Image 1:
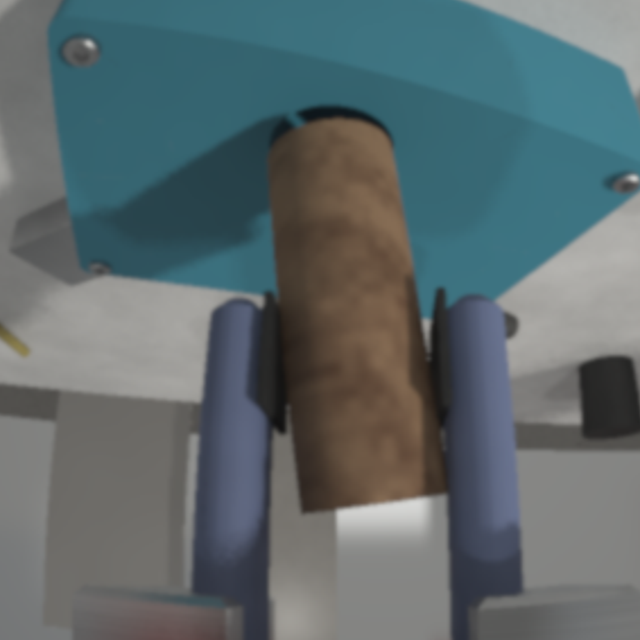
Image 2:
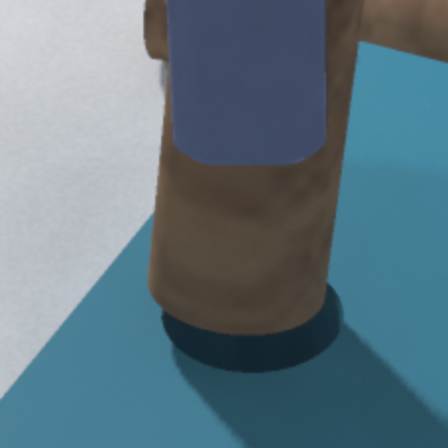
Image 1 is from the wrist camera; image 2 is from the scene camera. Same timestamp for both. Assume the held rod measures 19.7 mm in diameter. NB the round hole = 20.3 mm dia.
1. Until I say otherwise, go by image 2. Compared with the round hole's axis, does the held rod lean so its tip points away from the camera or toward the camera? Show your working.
Tip at (236, 286)
10 mm back along its center line: (245, 208)
If it were straight, that would be at (238, 214)
The difference has a component of 7.0 px away from the camera
At about 5.52 px/mm, that's 7.0 / 5.52 = 1.3 mm
Its rear end leans asin(1.3 / 10) = 7° that way, so its tip points toward the camera
So: toward
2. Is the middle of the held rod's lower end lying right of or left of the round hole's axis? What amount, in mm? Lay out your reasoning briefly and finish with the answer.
Tip at (236, 286), round hole at (253, 313)
Gap along the axis ≈ 3.7 mm
Pushed straight in, it lands at (236, 312)
Its miss has a component of 16.7 px left
Scale that way ≈ 9.02 px/mm
Offset = 16.7 / 9.02 = 1.9 mm
So: left, 1.9 mm
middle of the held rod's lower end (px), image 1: (329, 157)
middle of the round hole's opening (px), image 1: (331, 147)
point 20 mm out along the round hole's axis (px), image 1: (326, 252)
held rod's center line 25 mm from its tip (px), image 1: (348, 305)
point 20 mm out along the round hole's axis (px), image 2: (256, 168)
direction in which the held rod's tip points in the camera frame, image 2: [-0.16, 0.89, 0.42]
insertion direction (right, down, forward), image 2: [-0.10, 0.83, 0.54]
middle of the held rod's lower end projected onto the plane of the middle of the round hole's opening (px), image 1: (330, 139)
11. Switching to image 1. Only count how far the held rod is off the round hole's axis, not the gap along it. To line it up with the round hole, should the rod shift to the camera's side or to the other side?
the other side
